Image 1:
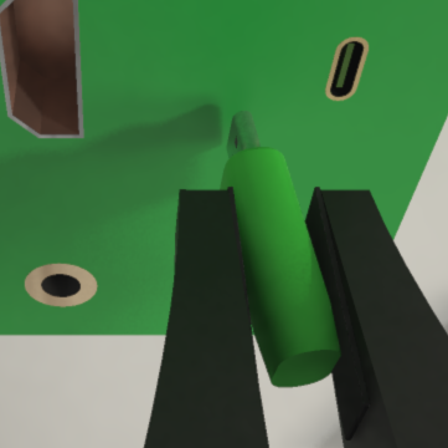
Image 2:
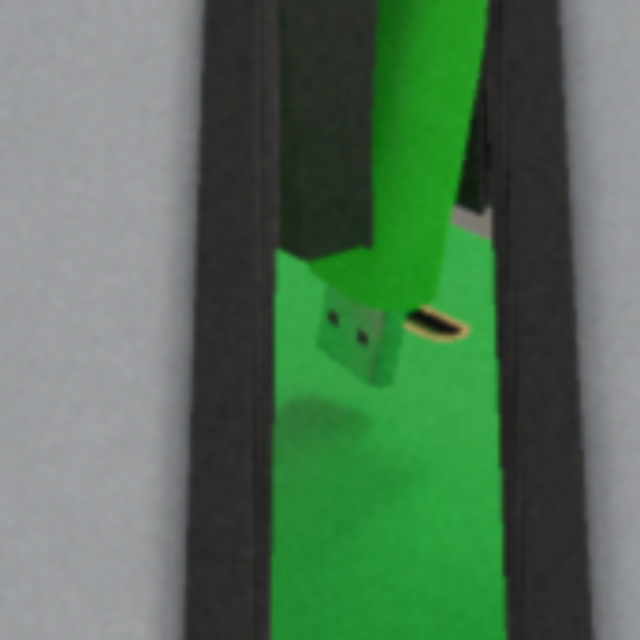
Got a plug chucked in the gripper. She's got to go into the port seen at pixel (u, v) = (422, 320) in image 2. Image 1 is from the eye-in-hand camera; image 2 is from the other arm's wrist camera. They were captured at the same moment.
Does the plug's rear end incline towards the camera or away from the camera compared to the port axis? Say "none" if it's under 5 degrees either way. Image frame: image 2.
none

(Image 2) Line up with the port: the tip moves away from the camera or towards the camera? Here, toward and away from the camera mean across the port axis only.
Away

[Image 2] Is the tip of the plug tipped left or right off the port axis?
Left

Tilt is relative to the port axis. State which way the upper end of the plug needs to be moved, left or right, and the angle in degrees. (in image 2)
Left, 11 degrees

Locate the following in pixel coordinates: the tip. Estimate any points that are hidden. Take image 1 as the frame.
(238, 130)

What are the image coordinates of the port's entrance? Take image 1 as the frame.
(346, 69)

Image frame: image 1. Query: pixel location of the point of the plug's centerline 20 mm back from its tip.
(275, 262)

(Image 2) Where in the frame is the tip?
(354, 365)

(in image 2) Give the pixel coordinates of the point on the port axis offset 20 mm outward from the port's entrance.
(417, 82)

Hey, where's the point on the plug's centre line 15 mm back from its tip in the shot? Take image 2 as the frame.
(386, 182)

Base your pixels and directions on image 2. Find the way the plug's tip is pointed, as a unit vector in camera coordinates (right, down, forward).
[-0.17, 0.91, 0.37]

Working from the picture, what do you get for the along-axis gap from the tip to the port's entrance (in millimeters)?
2.4

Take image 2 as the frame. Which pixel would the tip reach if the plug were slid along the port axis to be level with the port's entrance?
(355, 394)

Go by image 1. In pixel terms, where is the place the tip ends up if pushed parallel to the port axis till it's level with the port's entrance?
(236, 118)
